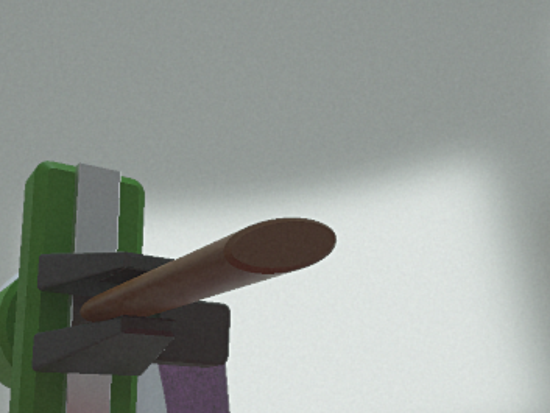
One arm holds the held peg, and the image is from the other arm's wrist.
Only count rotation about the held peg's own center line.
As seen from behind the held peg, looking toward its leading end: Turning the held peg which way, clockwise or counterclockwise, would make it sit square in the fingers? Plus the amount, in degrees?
16° counterclockwise
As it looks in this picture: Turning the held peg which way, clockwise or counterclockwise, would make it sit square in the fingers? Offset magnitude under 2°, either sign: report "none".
clockwise
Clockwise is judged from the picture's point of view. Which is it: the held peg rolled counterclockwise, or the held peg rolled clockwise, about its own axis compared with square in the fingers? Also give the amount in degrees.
16° counterclockwise
